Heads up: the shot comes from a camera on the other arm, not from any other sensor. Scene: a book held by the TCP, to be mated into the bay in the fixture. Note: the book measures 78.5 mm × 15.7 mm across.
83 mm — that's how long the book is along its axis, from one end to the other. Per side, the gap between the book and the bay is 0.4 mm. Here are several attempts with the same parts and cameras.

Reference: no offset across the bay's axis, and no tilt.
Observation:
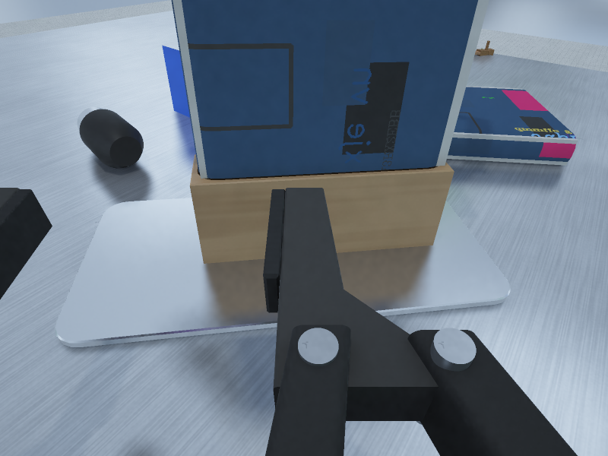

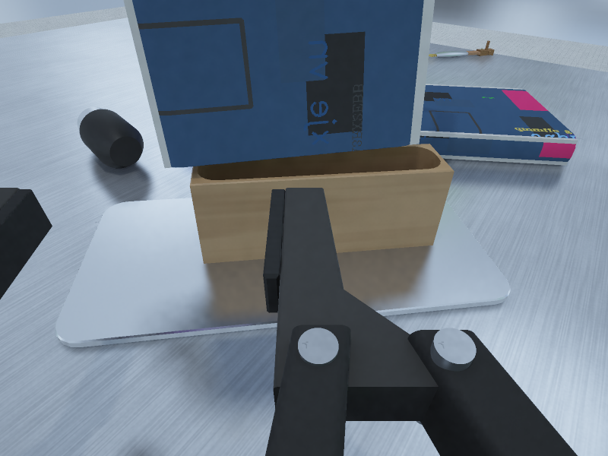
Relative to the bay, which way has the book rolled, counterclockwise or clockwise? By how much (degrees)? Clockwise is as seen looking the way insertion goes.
0 deg
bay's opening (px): (322, 161)
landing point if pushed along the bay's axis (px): (291, 162)

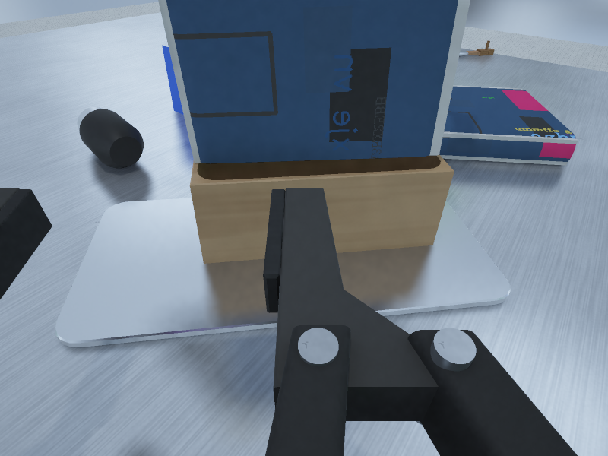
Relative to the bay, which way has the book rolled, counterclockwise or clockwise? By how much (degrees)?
clockwise, 7 deg
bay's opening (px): (322, 161)
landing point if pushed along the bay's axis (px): (314, 155)

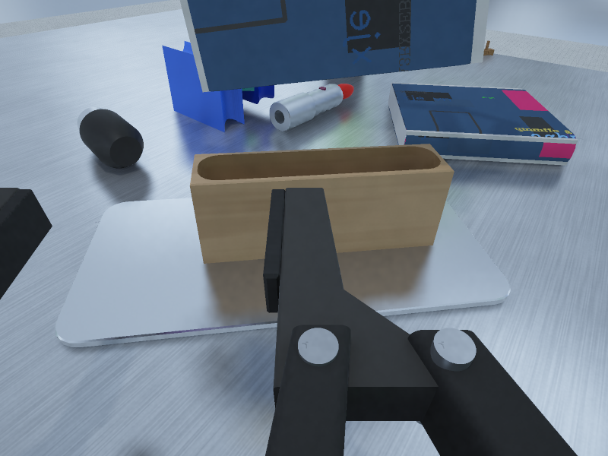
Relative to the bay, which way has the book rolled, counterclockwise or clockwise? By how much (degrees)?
clockwise, 14 deg
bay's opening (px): (322, 161)
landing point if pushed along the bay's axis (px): (328, 156)

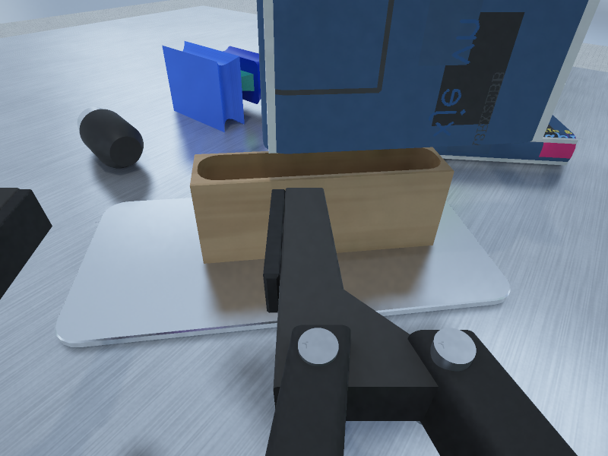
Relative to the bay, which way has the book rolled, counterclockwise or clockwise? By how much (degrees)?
0 deg
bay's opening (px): (322, 161)
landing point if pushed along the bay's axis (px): (393, 179)

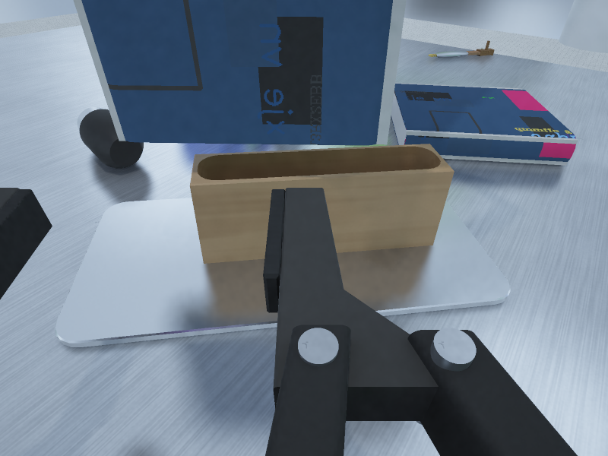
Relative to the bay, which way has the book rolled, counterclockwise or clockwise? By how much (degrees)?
clockwise, 11 deg
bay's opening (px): (322, 161)
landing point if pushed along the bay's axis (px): (254, 165)
